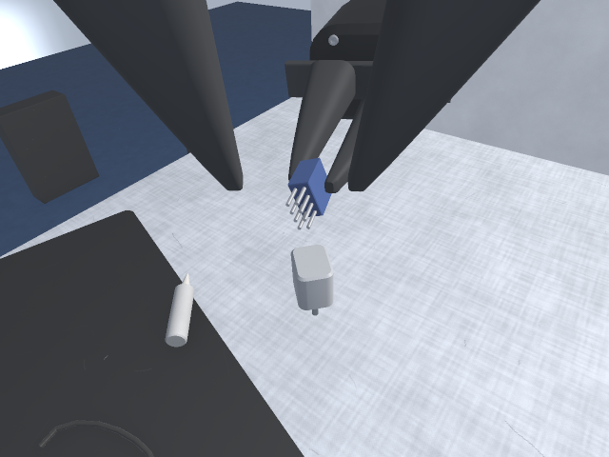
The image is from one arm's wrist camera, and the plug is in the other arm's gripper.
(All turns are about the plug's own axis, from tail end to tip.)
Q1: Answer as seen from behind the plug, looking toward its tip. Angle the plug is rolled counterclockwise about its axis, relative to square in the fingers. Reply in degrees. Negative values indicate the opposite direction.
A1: -15
